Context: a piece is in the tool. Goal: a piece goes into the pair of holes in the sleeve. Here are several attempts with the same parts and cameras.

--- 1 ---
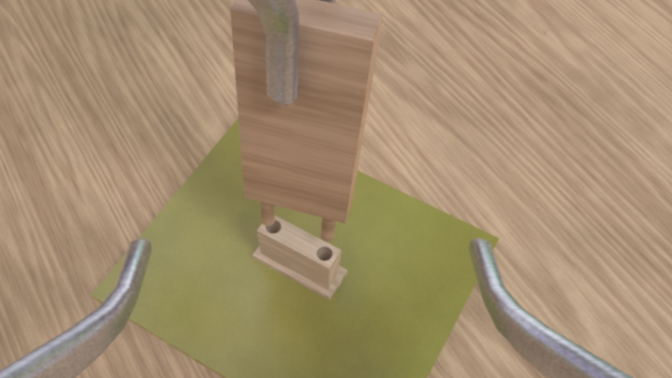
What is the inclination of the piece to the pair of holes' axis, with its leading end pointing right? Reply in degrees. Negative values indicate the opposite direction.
-2.8

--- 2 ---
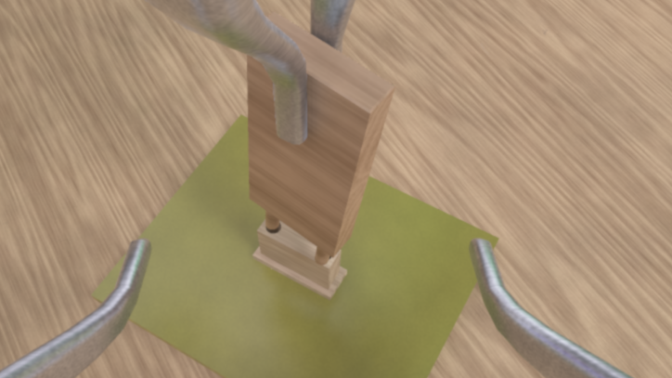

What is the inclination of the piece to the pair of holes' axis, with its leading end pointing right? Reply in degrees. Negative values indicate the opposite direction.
-4.6
